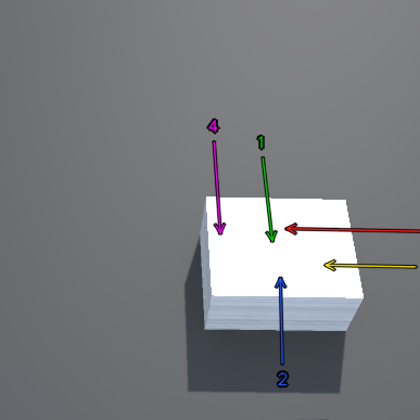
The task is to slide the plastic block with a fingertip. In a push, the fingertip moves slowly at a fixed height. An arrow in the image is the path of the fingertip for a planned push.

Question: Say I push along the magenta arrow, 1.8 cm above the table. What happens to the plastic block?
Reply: It slides, and turns counterclockwise by about 25° (seen from above).
